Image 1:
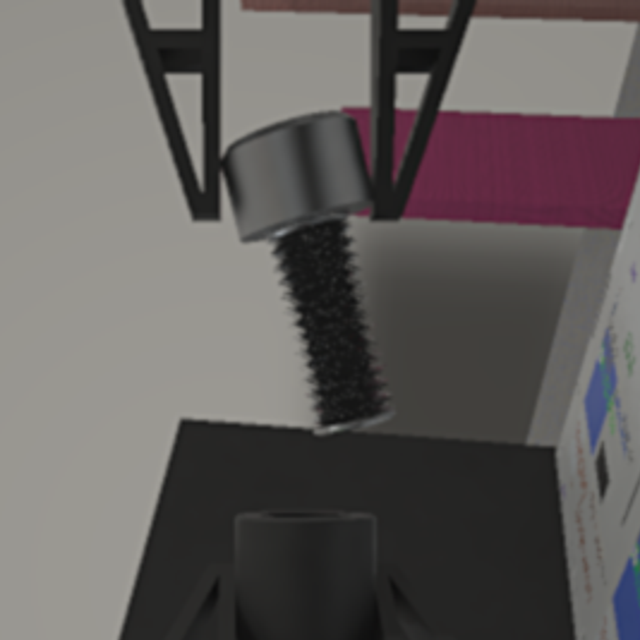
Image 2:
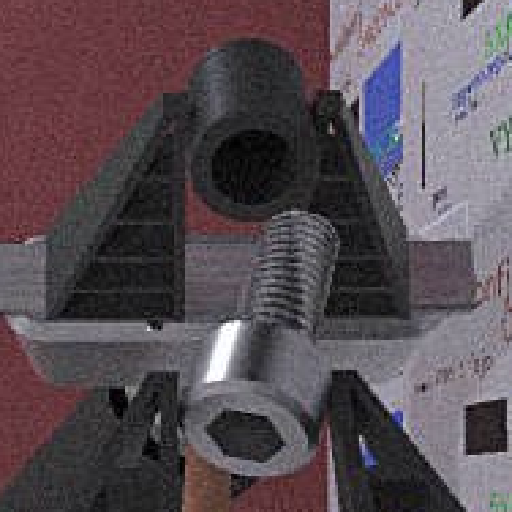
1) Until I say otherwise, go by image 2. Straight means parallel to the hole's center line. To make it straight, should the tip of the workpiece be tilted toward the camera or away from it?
The tip should be tilted 3° away from the camera.

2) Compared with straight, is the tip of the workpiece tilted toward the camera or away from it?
The tip is tilted 3° toward the camera.

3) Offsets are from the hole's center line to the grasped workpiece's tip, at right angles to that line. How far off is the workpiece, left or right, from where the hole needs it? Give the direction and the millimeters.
5.7 mm right

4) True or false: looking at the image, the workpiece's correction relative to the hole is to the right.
False

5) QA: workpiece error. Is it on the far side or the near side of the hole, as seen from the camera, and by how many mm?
Far side, 5.4 mm

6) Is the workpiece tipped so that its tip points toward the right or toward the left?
Its tip points toward the right.

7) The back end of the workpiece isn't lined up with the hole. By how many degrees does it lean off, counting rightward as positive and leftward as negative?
-16°
